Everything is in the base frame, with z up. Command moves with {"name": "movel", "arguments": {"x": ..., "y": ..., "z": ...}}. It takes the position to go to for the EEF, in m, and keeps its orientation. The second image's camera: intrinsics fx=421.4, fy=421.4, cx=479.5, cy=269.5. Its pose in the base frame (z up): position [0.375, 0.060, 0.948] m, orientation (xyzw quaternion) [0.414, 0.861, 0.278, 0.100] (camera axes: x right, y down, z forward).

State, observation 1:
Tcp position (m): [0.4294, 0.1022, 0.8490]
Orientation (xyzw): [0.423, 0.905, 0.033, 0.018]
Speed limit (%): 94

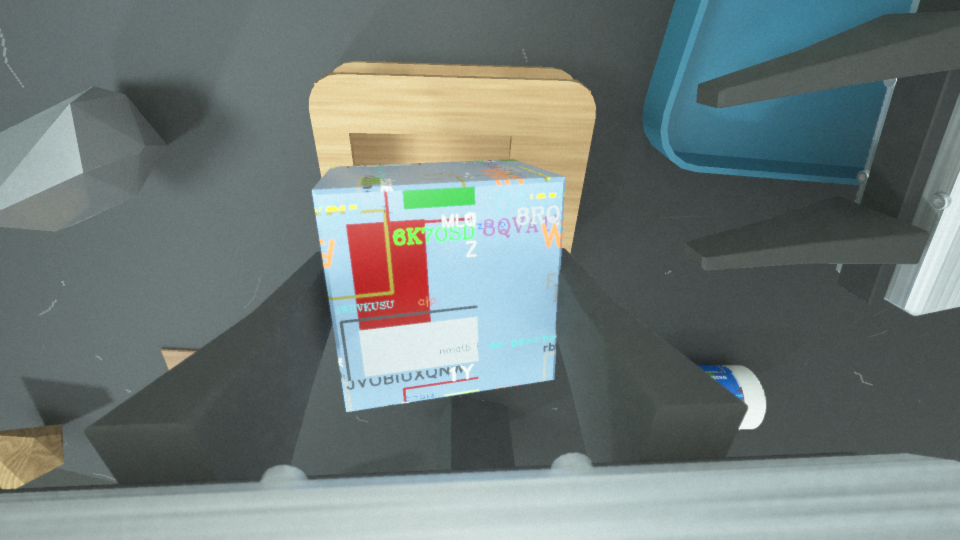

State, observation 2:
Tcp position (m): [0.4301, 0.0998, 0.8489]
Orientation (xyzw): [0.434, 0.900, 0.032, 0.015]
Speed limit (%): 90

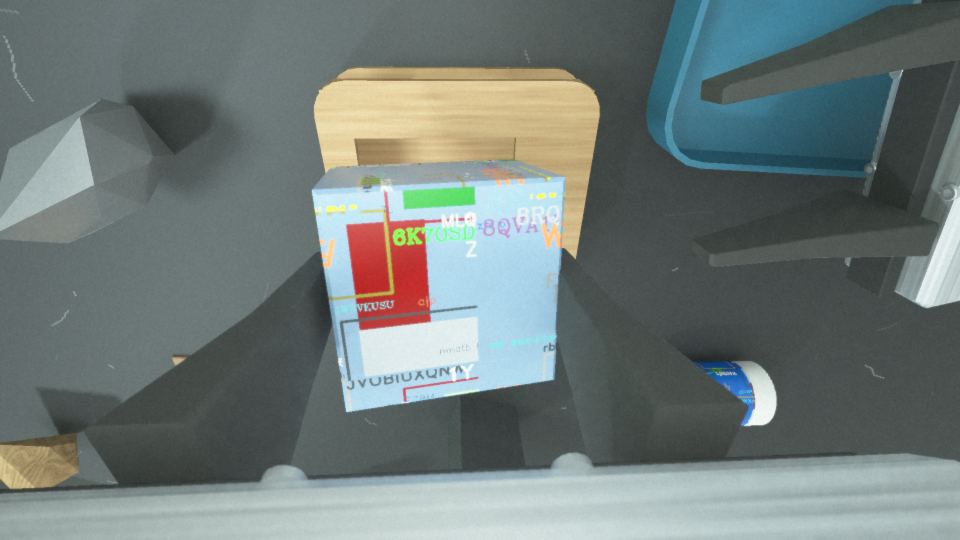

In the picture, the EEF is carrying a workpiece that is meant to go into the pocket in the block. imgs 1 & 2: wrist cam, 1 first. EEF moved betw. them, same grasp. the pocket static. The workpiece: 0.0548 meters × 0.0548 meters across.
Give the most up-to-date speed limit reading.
90%
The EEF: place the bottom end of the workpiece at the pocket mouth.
{"name": "movel", "arguments": {"x": 0.4293, "y": 0.1017, "z": 0.8205}}
